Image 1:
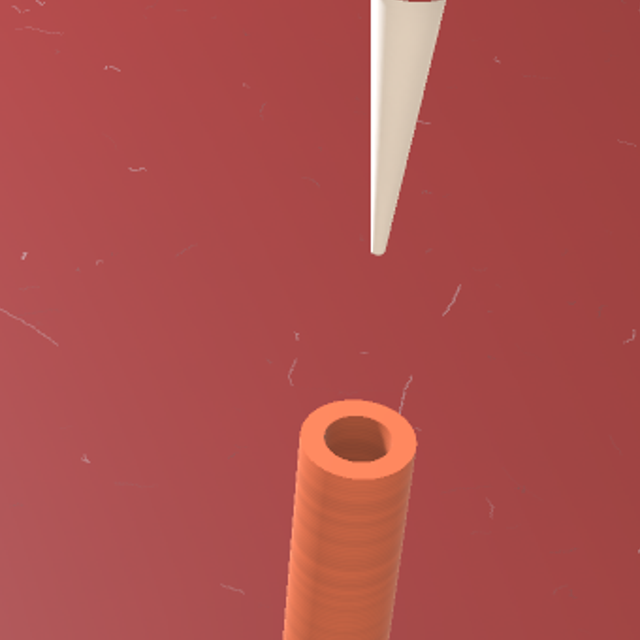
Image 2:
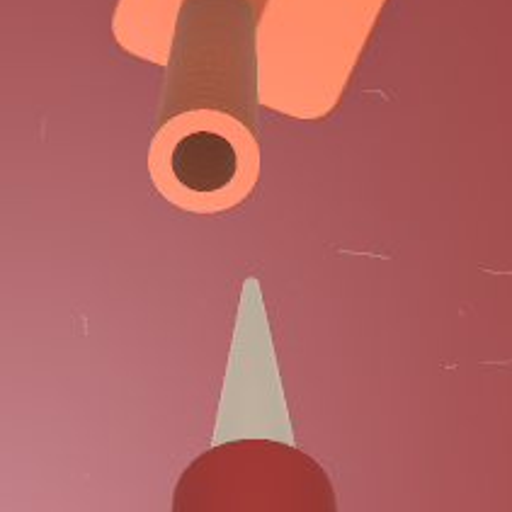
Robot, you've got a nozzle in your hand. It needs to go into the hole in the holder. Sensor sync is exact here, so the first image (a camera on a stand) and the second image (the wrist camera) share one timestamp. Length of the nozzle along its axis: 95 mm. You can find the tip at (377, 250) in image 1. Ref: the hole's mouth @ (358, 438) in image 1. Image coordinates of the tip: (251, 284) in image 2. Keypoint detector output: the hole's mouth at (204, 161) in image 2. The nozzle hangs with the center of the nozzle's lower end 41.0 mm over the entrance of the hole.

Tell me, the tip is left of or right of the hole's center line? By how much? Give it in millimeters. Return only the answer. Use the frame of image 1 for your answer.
Left, 0.3 mm

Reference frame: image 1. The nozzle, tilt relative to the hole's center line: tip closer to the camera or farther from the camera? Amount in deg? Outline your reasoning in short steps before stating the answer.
If it were straight, the nozzle would be seen about 53° from end-on
It's seen about 53° from end-on
Its rear end leans 53 - 53 = 0°
Answer: 0°

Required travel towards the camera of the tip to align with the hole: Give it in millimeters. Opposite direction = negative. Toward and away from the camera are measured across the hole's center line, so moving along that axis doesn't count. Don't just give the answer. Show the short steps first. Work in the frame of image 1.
Image 1: tip at (377, 250), hole at (358, 438)
Image 2: tip at (251, 284), hole at (204, 161)
Let g be the gap along the axis, d the offset away from image 1's camera, and s the offset to the right in image 1
s ≈ -0.3 mm
In image 1 it looks 25.5 mm out along the axis: 0.74 g + 0.67 d = 25.5
In image 2 it looks 7.3 mm across the axis (right is positive): -0.98 d - 0.21 s = 7.3
Solving: g = 41.1 mm, d = -7.4 mm
Answer: -7.4
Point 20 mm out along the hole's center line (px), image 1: (369, 337)
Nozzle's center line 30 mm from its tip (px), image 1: (401, 54)
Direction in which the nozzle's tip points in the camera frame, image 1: [-0.09, 0.66, 0.74]
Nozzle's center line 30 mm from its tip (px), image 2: (252, 428)
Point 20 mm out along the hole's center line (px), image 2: (199, 216)
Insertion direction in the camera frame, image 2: [0.00, -0.34, 0.94]
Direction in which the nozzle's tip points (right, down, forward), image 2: [0.00, -0.34, 0.94]
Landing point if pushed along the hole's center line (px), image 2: (249, 158)
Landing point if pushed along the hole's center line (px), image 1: (353, 471)
